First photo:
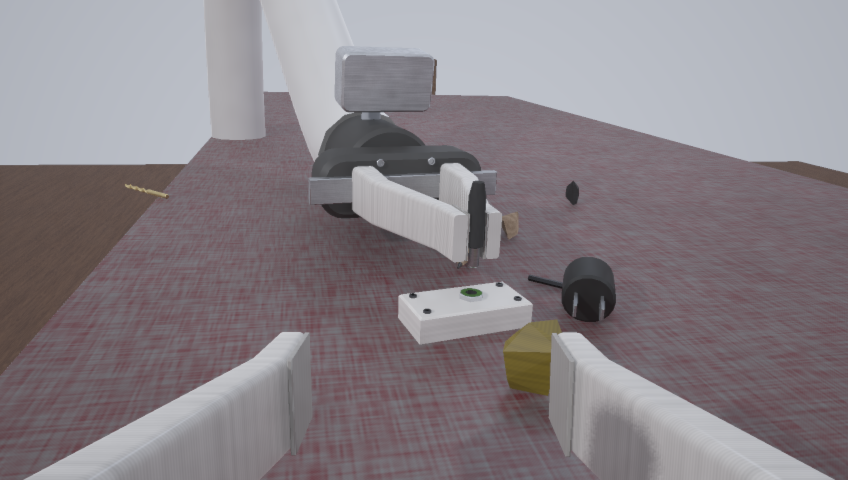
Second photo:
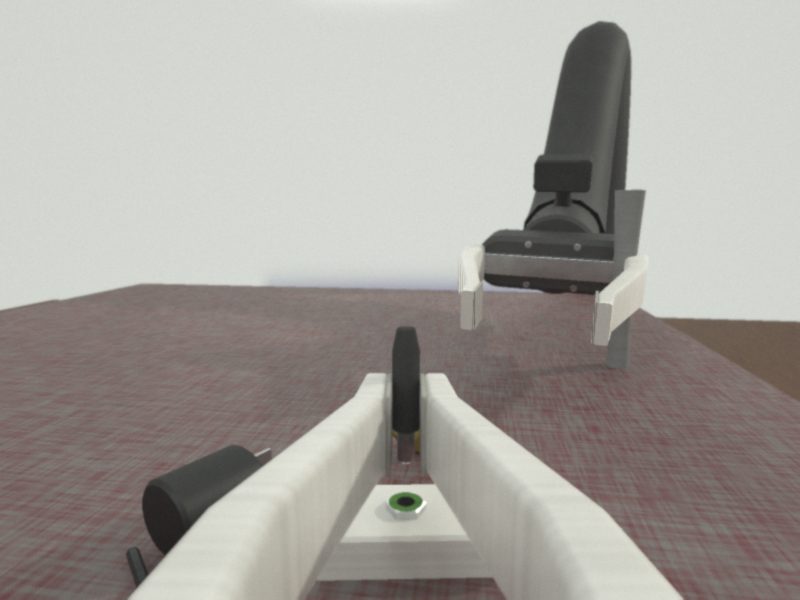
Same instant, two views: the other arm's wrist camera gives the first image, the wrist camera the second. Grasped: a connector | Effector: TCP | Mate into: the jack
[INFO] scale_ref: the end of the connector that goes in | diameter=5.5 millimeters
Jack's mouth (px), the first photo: (471, 292)
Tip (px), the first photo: (473, 266)
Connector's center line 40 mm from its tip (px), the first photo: (478, 186)
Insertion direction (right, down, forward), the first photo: [-0.03, 0.95, 0.32]
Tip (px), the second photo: (405, 460)
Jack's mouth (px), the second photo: (405, 501)
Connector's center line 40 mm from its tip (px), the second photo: (406, 335)
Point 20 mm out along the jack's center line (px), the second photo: (405, 442)
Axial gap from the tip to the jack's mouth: 13.7 mm
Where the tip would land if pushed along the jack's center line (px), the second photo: (405, 501)
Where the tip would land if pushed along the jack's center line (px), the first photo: (471, 292)
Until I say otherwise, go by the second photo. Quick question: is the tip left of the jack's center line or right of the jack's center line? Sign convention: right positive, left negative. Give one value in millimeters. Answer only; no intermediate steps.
0.0
